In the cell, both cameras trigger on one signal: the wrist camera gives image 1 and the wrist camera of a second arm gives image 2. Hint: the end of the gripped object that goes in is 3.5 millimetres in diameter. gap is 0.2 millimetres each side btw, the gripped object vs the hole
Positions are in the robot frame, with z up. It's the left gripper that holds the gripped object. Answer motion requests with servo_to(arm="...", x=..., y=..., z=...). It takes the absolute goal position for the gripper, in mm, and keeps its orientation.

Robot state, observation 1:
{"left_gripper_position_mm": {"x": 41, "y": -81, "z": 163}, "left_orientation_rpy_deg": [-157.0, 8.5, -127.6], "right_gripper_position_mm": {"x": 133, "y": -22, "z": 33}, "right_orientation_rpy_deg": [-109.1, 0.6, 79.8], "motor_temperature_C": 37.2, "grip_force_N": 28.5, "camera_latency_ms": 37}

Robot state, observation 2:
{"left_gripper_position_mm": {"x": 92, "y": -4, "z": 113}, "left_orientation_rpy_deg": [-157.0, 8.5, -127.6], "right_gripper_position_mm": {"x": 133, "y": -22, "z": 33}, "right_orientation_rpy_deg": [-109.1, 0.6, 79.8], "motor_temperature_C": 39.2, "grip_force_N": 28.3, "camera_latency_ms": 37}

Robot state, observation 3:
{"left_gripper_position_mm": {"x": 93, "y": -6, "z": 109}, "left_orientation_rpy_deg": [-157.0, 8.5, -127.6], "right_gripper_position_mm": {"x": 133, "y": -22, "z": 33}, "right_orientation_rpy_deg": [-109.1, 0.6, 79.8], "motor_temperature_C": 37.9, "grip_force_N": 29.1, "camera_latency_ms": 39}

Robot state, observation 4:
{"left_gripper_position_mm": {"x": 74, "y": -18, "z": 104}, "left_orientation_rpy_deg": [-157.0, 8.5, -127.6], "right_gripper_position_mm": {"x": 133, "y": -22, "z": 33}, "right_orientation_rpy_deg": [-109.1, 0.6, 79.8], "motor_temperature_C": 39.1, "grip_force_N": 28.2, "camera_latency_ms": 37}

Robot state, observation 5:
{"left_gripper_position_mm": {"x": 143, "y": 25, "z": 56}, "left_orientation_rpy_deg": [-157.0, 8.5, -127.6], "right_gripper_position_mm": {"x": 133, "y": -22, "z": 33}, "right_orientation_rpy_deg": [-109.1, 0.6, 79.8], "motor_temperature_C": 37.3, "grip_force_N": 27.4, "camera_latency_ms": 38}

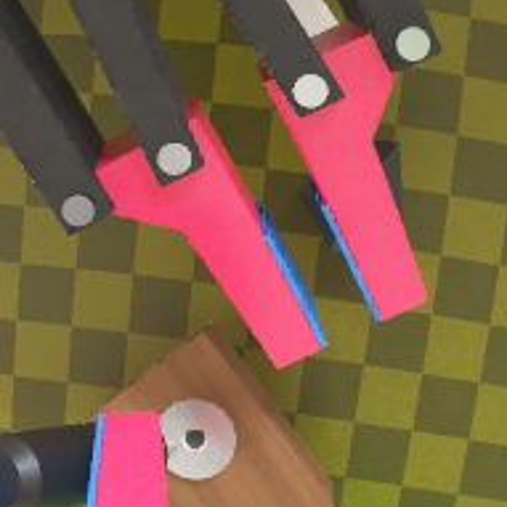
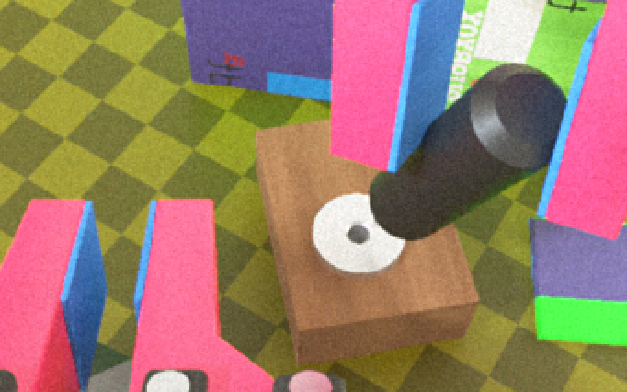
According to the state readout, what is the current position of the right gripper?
{"x": 133, "y": -22, "z": 33}

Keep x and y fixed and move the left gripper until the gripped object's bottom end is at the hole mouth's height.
servo_to(arm="left", x=143, y=25, z=53)

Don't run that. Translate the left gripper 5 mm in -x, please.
servo_to(arm="left", x=138, y=25, z=56)
